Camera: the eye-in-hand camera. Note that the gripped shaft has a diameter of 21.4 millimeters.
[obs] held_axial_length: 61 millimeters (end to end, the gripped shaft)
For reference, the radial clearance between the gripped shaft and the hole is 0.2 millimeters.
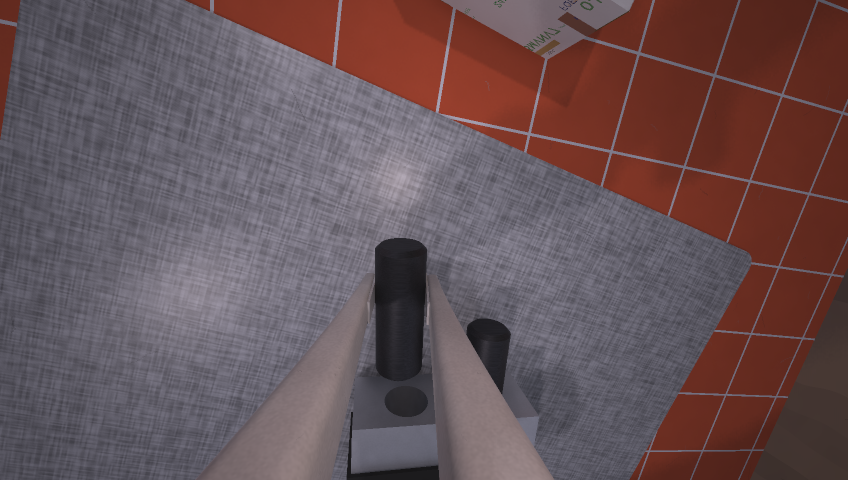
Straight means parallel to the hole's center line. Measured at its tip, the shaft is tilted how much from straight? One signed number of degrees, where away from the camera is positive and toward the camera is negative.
+5.1°

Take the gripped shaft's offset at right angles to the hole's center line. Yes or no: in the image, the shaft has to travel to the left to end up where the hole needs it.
No

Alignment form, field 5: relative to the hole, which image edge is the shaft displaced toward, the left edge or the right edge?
Left edge

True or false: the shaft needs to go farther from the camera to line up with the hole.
True

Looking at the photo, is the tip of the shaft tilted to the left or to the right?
To the right.

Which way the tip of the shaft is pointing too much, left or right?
It points too much to the right.
